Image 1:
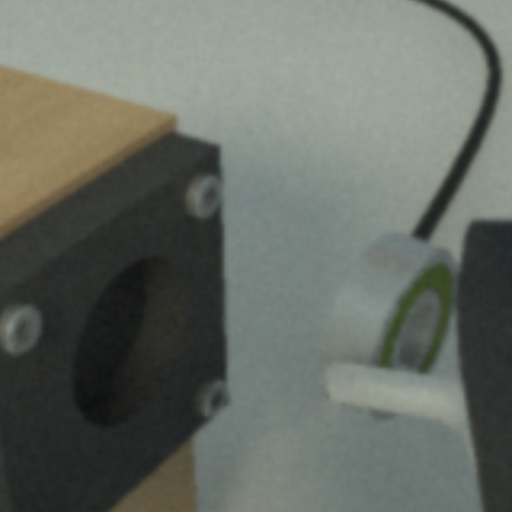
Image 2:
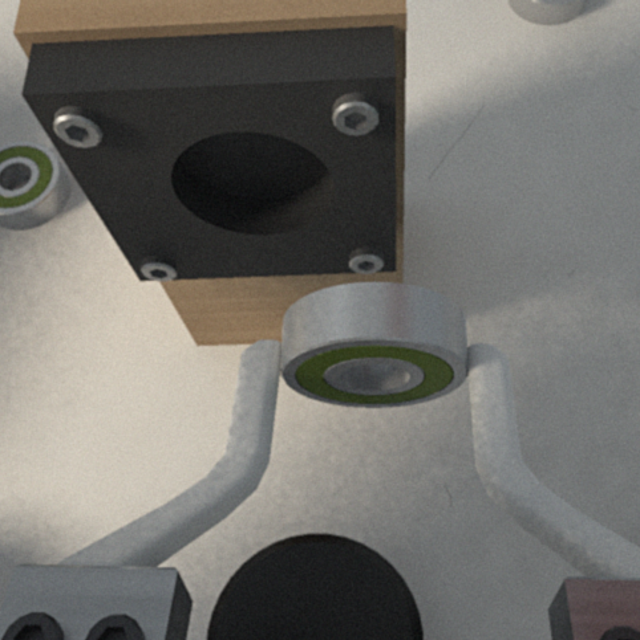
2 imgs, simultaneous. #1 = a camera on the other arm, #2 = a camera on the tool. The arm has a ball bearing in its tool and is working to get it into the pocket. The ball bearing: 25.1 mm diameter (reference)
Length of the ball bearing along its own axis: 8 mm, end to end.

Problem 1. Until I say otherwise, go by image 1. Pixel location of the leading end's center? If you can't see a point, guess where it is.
[368, 317]
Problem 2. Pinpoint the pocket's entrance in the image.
[132, 342]
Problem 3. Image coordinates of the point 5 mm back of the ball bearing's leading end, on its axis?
[399, 330]
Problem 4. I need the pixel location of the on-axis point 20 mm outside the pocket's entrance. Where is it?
[250, 392]
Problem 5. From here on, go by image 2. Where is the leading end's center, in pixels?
[374, 326]
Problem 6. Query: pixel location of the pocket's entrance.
[253, 188]
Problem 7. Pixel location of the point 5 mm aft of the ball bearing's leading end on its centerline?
[374, 360]
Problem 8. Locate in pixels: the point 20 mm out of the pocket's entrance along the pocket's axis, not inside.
[248, 299]
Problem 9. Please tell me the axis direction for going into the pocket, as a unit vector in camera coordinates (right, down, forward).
[-0.02, -0.93, 0.37]
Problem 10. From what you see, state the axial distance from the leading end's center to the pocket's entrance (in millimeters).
27.2 mm
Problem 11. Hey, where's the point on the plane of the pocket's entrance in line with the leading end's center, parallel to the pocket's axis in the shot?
[370, 166]
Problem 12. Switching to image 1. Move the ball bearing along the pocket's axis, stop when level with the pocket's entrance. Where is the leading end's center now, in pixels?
[208, 259]
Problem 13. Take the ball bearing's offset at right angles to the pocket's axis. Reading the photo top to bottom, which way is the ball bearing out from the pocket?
Toward the top
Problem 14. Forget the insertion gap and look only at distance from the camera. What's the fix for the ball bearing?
Move it toward the camera.
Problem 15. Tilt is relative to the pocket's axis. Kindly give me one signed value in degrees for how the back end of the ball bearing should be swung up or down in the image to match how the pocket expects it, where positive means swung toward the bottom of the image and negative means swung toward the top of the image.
-1.9°
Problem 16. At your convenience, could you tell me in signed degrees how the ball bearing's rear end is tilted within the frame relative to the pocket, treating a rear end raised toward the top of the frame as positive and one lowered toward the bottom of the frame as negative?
-1.9°
